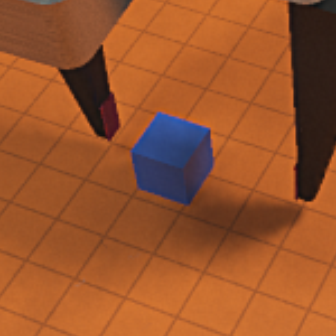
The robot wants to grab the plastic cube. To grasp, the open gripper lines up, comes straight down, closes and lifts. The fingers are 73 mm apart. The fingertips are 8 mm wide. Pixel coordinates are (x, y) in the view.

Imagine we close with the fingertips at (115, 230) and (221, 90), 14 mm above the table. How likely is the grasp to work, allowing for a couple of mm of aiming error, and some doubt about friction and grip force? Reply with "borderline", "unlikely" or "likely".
likely
